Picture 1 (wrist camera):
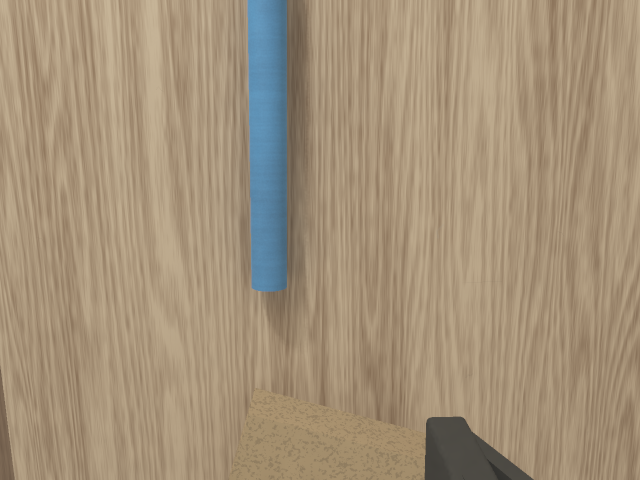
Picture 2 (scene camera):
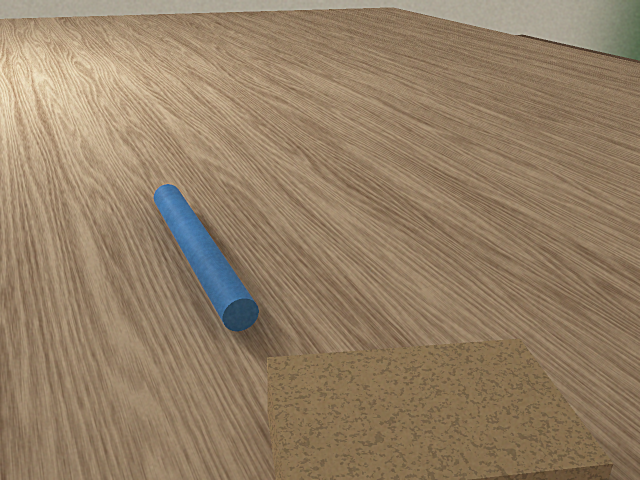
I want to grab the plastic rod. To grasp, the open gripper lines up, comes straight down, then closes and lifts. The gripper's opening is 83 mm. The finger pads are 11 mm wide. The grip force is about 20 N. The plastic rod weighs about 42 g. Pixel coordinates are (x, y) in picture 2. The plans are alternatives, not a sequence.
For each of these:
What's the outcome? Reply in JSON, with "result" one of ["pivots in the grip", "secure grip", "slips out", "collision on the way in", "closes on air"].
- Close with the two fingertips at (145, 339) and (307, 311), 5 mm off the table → {"result": "secure grip"}
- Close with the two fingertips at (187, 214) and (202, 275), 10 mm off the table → {"result": "collision on the way in"}
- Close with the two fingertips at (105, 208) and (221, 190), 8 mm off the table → {"result": "secure grip"}
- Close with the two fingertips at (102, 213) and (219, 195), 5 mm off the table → {"result": "secure grip"}
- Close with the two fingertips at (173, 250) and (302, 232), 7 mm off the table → {"result": "secure grip"}
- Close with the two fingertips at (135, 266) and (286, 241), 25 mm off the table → {"result": "closes on air"}
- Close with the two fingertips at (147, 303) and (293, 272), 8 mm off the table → {"result": "secure grip"}
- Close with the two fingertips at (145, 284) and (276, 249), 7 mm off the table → {"result": "secure grip"}
